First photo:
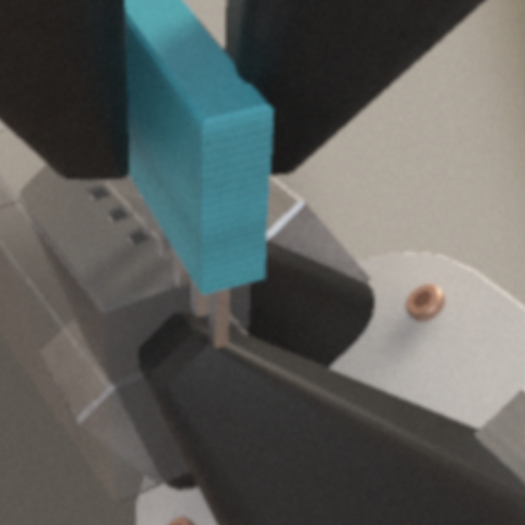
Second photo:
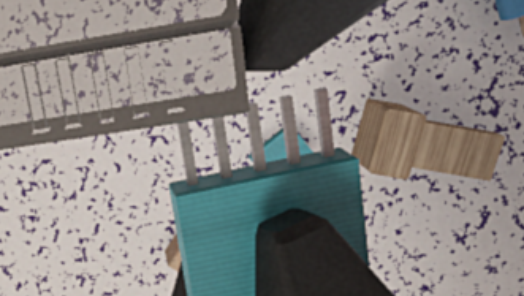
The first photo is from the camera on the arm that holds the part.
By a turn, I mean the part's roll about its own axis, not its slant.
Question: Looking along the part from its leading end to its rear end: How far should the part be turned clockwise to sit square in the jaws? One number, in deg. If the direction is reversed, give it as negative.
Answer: -19
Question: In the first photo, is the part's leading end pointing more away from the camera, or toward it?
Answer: away
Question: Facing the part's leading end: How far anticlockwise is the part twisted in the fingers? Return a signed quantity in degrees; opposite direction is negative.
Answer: -19
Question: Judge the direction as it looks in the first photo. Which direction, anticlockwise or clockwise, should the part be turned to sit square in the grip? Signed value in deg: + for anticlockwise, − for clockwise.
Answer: -19
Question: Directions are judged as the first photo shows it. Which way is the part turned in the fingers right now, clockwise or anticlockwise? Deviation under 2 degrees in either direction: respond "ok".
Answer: anticlockwise
